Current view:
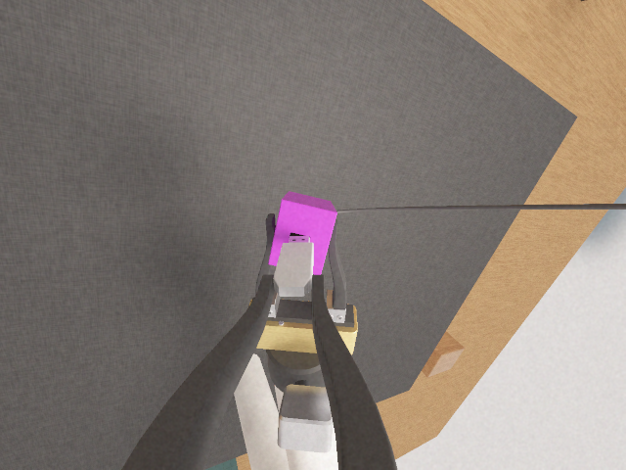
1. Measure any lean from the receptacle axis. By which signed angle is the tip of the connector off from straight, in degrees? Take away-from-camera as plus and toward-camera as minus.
-11.1°
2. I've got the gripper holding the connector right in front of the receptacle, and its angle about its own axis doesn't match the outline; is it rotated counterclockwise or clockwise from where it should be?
It's rotated 15.3° counterclockwise from where it should be.
